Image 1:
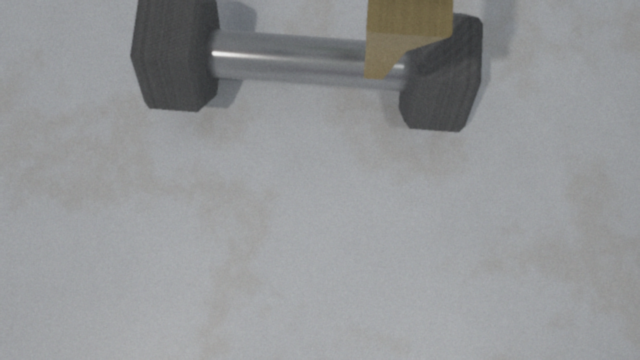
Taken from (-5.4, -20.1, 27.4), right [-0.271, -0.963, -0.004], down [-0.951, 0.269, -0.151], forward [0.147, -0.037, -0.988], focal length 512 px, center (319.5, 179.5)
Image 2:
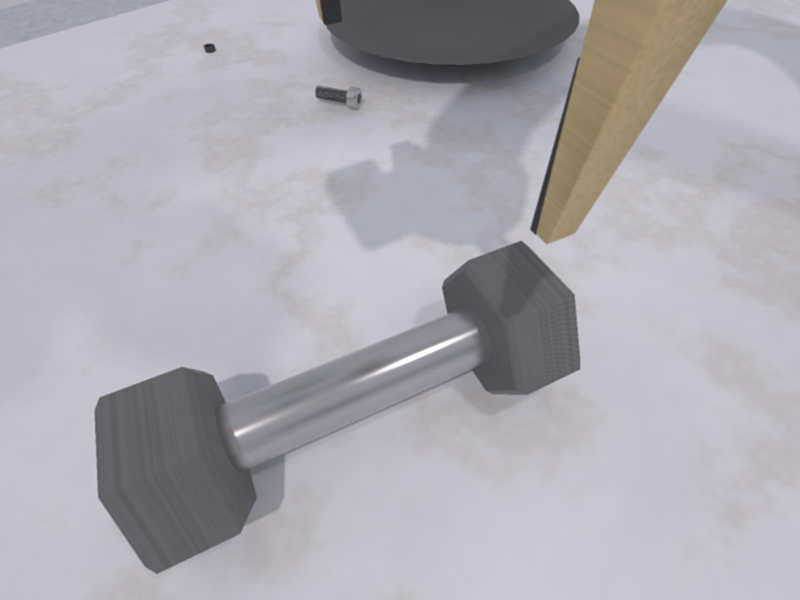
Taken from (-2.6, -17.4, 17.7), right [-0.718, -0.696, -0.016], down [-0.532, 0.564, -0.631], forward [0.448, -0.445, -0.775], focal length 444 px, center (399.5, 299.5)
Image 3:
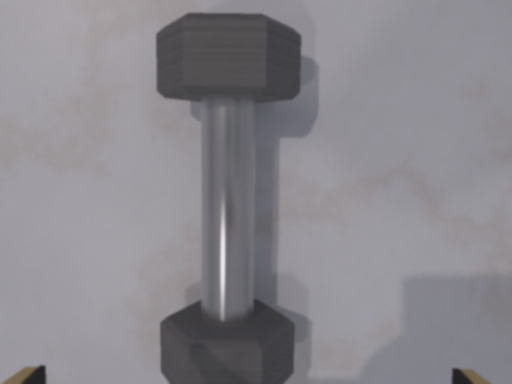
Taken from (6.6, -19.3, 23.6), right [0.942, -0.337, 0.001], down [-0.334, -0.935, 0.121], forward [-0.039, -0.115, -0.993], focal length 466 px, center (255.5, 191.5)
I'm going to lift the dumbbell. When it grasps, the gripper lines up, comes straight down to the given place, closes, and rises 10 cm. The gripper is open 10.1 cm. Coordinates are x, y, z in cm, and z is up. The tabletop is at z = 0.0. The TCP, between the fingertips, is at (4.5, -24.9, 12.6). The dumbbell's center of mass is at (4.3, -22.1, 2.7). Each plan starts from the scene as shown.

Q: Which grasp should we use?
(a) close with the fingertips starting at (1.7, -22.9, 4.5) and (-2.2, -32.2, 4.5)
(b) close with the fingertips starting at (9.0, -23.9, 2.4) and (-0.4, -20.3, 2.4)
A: (b)

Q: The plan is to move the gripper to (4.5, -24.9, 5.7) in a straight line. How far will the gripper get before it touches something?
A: All the way
